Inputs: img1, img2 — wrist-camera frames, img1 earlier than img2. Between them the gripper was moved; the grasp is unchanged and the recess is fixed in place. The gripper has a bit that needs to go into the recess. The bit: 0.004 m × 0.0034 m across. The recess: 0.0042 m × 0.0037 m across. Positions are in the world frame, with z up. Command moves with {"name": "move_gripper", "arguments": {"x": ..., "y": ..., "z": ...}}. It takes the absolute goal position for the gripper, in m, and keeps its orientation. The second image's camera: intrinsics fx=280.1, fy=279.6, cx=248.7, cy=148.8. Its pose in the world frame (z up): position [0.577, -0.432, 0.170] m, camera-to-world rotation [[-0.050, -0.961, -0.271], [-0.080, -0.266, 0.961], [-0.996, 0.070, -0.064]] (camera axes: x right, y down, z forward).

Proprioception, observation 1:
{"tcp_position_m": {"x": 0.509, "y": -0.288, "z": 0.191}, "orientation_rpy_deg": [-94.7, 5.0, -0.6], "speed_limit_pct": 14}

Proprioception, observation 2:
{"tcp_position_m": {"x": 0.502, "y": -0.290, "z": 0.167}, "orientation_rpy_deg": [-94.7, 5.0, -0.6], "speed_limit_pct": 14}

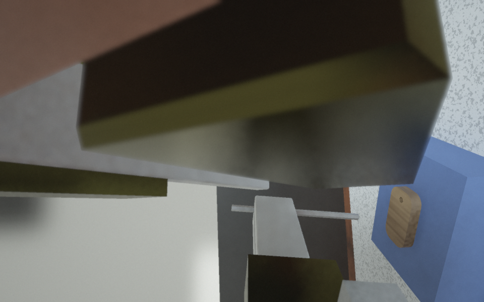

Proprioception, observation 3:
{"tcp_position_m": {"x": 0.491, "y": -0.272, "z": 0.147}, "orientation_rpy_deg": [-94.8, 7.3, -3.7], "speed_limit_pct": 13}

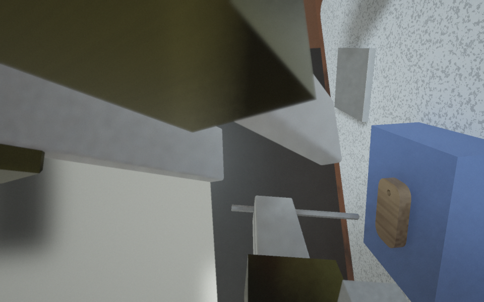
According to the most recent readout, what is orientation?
[-94.8, 7.3, -3.7]
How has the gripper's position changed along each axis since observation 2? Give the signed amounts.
{"x": -0.011, "y": 0.018, "z": -0.020}
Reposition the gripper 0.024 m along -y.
{"name": "move_gripper", "arguments": {"x": 0.491, "y": -0.296, "z": 0.147}}
